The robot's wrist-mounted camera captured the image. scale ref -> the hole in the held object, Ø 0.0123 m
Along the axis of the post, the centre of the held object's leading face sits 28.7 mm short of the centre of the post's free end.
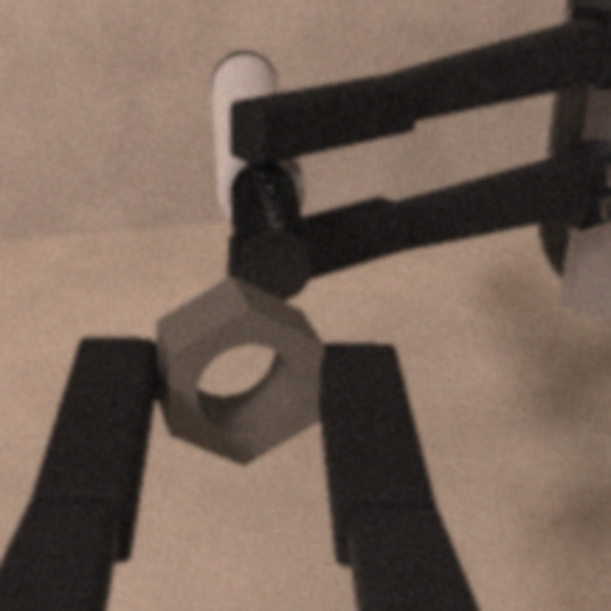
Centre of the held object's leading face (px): (228, 353)
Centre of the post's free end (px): (274, 268)
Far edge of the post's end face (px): (278, 303)
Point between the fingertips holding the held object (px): (237, 369)
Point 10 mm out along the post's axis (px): (278, 292)
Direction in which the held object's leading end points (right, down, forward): [-0.25, -0.48, 0.84]
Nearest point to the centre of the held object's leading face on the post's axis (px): (287, 345)
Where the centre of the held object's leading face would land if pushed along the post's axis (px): (223, 275)
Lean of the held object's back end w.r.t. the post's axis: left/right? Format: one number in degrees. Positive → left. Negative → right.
-11
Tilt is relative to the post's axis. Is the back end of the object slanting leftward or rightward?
It slants rightward.
